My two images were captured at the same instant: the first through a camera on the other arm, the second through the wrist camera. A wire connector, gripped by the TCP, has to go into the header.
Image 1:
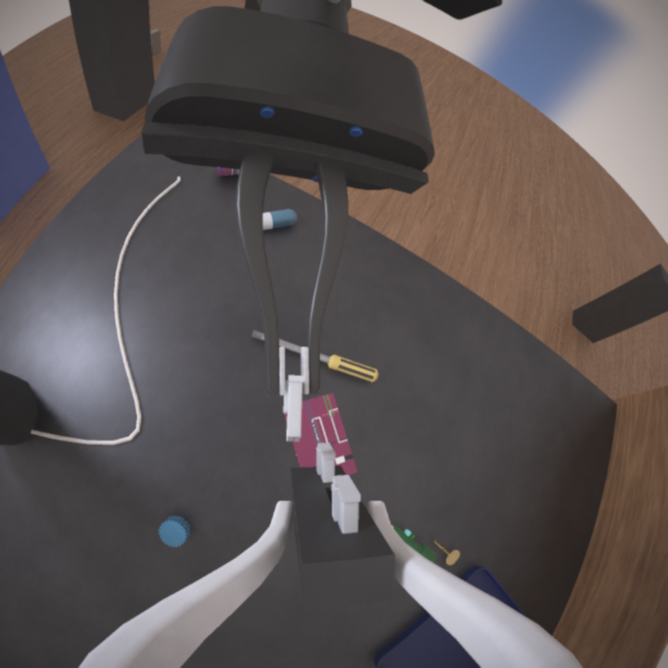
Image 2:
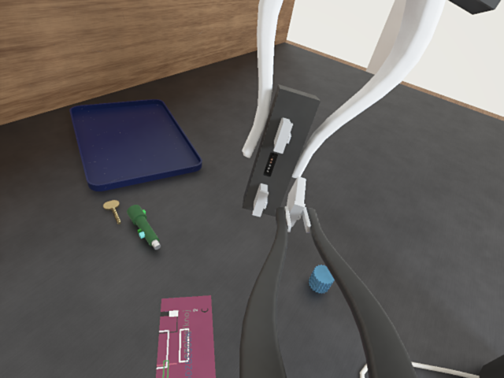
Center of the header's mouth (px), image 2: (270, 164)
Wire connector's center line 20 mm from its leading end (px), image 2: (293, 215)
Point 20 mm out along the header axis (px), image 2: (271, 179)
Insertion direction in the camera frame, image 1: [0.01, 1.00, -0.07]
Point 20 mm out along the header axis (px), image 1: (334, 442)
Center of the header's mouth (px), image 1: (334, 494)
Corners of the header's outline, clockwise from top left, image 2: (270, 152), (278, 154), (270, 177), (262, 175)
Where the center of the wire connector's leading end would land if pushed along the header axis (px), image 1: (295, 497)
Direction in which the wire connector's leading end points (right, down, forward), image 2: [0.18, -0.70, 0.69]
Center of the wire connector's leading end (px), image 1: (293, 439)
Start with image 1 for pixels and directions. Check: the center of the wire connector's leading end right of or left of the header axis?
Left
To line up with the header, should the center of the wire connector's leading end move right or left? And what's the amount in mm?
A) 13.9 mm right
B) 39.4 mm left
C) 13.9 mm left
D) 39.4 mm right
A
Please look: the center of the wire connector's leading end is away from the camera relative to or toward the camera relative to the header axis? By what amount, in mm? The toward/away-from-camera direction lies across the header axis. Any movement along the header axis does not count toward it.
Toward, 1.6 mm
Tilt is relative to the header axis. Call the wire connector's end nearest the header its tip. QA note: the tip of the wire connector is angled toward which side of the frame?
Left
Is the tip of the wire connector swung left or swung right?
It's swung left.
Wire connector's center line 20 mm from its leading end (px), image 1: (295, 383)
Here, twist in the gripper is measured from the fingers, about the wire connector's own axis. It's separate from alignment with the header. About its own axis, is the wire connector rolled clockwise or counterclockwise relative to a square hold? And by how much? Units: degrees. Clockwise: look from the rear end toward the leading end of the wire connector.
Clockwise, 14°
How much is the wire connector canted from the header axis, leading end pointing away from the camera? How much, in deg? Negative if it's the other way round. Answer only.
-20
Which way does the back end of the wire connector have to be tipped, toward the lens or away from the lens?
Toward the lens
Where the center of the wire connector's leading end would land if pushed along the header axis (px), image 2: (292, 170)
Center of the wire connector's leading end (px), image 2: (296, 186)
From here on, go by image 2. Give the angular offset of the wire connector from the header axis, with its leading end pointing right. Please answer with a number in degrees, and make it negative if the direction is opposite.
12
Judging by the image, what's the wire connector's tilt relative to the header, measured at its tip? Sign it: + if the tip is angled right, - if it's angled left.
12°
